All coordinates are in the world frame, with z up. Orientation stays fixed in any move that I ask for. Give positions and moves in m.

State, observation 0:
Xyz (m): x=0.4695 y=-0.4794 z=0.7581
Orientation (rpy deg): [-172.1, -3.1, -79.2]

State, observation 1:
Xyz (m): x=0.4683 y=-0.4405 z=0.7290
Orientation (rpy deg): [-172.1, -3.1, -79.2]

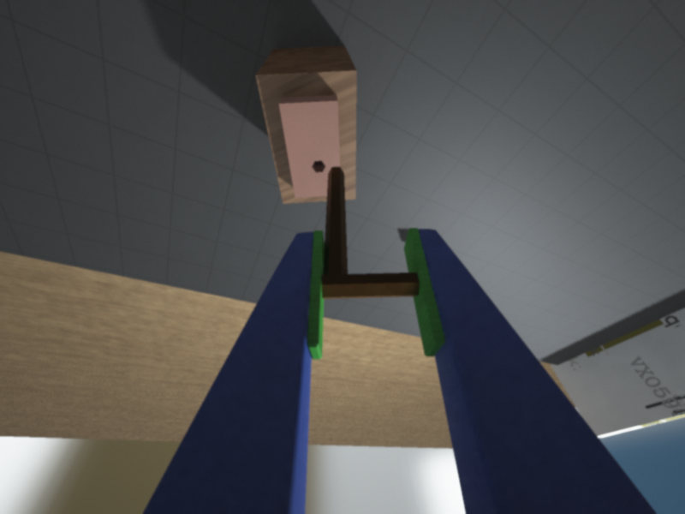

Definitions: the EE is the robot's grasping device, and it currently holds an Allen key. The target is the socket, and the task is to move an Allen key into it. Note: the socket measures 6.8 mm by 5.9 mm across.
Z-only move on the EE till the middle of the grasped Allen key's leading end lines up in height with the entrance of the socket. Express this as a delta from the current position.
x=0.0000 y=0.0000 z=-0.0311
